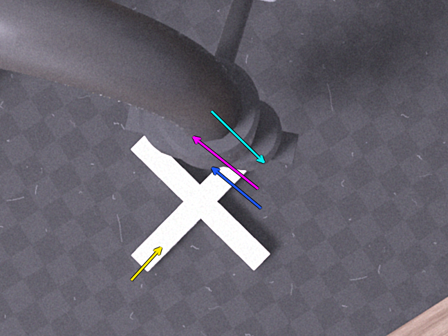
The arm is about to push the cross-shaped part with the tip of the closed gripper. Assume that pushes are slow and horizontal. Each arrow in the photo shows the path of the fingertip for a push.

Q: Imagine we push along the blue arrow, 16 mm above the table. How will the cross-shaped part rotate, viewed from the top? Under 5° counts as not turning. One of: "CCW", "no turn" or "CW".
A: CCW

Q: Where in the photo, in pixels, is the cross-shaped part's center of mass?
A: (200, 201)

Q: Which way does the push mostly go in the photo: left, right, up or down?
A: left

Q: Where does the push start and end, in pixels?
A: From (260, 207) to (212, 168)
